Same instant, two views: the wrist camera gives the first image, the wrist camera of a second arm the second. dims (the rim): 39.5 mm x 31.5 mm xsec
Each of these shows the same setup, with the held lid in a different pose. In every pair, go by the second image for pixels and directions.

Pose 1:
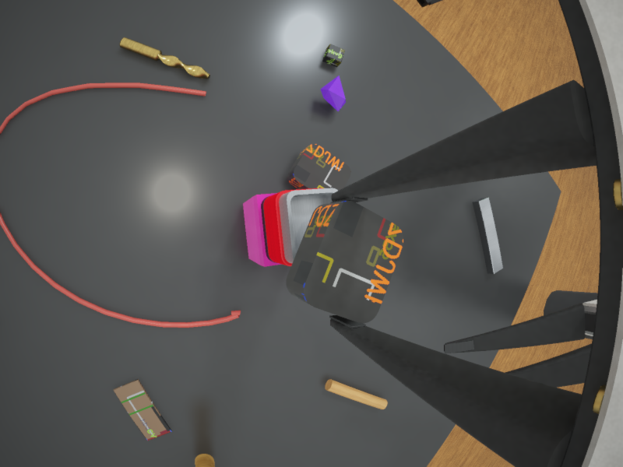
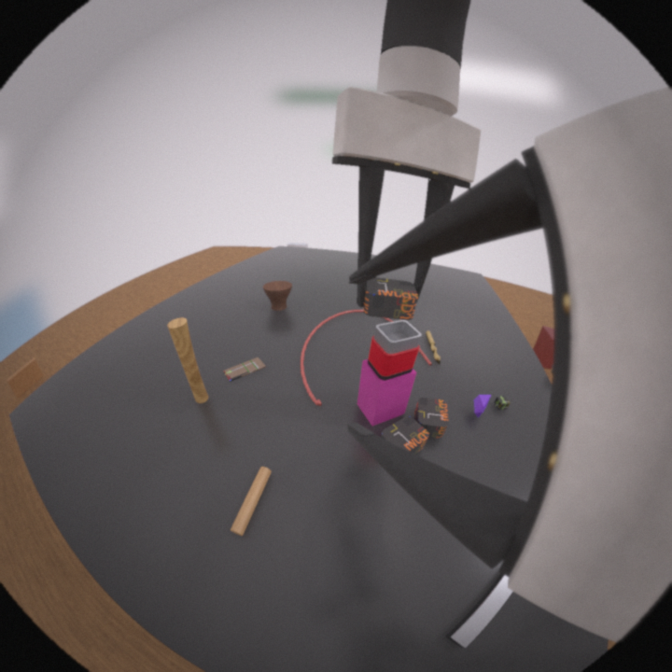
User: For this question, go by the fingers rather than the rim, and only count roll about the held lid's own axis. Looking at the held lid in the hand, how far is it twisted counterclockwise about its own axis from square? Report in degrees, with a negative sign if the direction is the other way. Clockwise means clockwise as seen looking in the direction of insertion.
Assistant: -22

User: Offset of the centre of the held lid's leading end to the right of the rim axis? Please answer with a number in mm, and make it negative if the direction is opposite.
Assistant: -14.9

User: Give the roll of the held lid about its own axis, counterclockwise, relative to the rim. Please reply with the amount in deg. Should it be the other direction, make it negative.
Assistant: -30

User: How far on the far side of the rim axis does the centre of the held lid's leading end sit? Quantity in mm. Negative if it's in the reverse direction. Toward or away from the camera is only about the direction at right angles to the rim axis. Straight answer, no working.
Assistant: -6.9

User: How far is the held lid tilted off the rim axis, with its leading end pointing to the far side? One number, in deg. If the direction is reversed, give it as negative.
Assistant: 1

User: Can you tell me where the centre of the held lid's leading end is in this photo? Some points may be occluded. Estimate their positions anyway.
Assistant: [387, 308]

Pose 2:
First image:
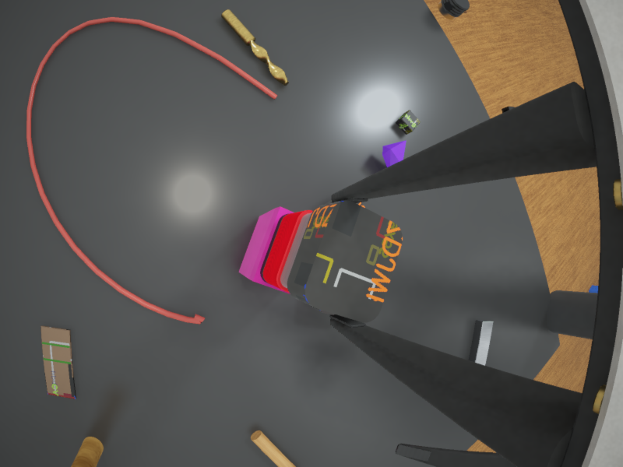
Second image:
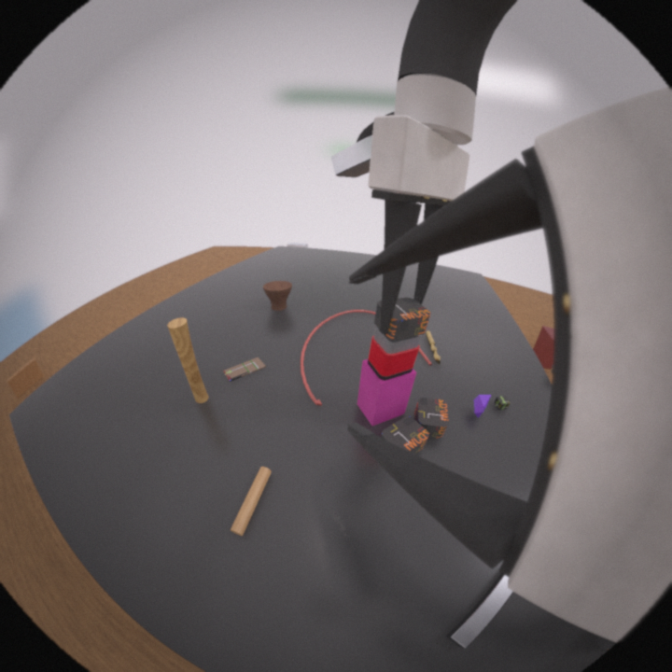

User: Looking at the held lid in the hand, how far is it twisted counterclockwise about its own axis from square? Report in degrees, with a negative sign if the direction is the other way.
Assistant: -21

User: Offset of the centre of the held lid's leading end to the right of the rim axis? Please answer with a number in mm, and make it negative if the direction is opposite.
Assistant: 0.1

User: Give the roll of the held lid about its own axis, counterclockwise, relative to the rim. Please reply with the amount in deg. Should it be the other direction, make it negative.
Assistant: 0

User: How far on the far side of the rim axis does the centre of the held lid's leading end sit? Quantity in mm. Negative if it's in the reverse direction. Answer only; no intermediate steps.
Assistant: -0.1

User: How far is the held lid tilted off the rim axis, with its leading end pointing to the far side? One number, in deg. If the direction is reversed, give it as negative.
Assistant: 0

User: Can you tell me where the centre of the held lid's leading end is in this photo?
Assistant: [399, 327]

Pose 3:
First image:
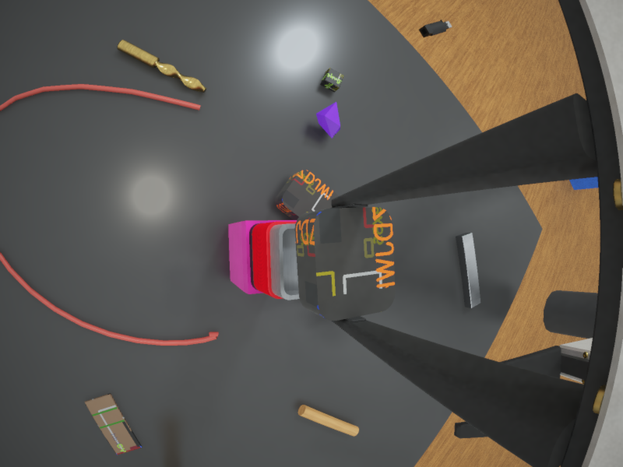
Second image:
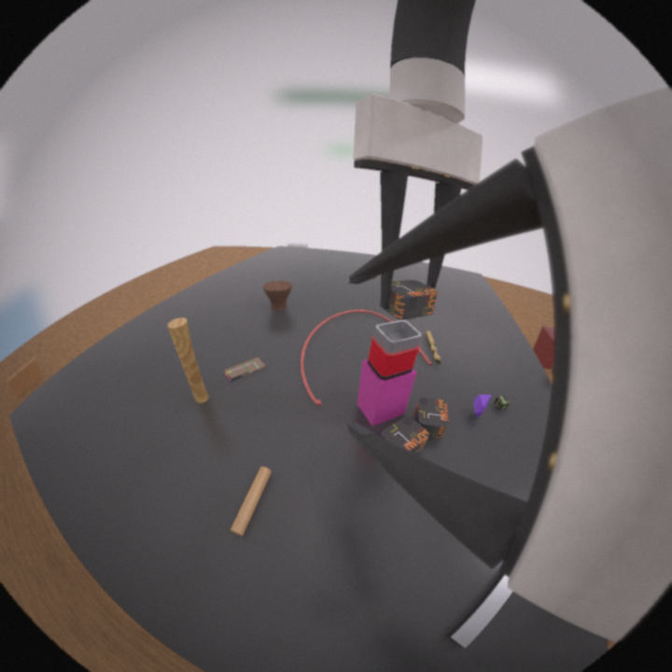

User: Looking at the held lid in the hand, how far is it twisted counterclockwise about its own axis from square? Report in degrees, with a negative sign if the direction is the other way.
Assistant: 4

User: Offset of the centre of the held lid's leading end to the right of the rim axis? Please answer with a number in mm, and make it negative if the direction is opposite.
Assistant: 2.6

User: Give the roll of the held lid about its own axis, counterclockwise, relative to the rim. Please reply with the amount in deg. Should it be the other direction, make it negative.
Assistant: 2

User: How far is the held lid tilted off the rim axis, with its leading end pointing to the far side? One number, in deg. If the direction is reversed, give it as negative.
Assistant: -3

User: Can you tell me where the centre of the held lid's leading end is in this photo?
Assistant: [406, 309]

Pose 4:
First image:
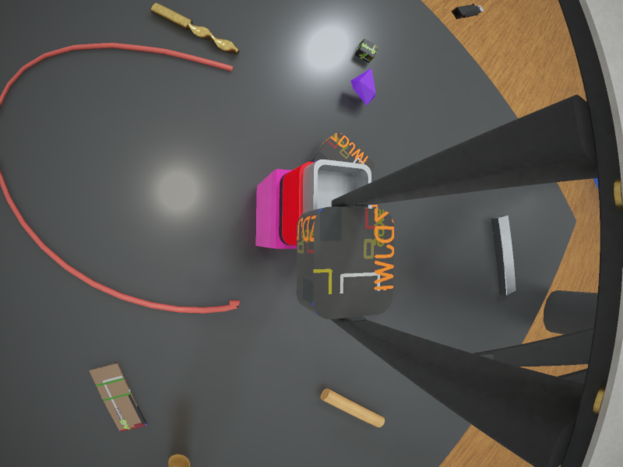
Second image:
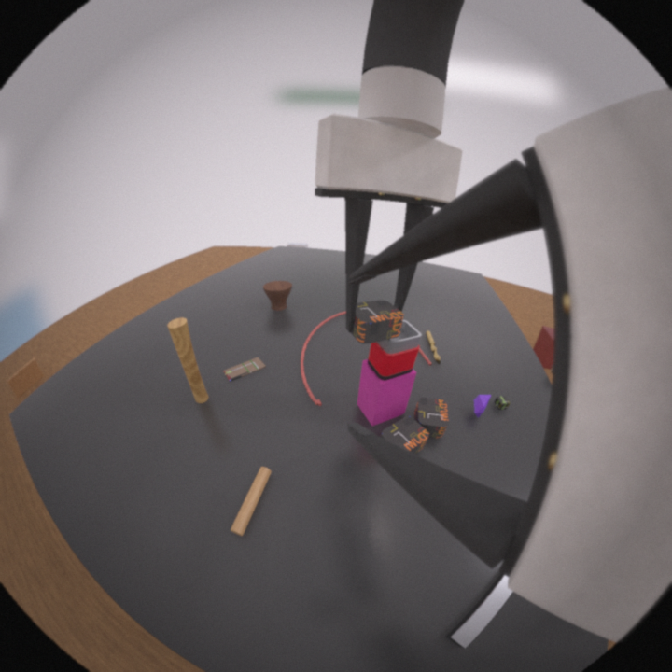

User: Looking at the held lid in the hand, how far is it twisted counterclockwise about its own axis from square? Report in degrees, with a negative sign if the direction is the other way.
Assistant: 0

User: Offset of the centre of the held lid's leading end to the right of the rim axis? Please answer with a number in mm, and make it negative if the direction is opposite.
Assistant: -24.9

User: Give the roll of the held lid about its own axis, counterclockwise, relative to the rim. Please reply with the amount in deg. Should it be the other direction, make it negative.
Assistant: 0

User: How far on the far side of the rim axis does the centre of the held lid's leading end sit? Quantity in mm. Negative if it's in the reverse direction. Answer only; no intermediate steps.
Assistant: -12.7

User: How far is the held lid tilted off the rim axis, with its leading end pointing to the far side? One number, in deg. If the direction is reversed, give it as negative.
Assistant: -2

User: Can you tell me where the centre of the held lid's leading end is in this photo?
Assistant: [372, 330]

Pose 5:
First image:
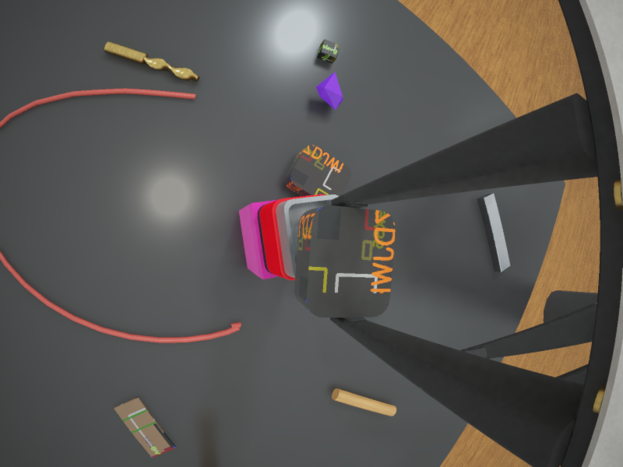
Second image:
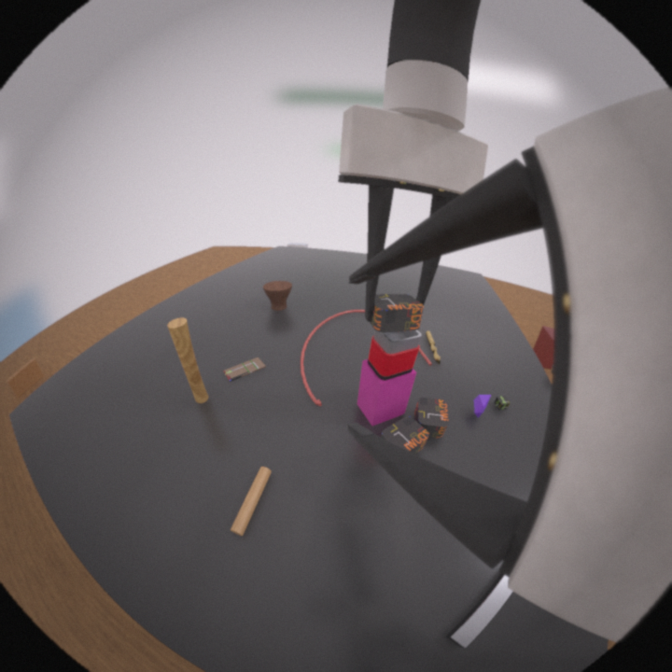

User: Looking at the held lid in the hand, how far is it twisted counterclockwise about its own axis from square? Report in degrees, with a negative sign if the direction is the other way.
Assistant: -3

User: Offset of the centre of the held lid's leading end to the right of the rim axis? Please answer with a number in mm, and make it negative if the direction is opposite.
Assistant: -7.5

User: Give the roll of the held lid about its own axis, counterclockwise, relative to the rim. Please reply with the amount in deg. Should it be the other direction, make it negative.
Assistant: -13

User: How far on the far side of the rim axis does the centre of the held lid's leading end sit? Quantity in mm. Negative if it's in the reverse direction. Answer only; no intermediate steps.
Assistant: -8.3

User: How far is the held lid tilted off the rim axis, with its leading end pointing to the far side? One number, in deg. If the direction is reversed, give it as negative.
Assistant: -5

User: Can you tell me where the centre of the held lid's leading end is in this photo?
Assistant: [392, 322]
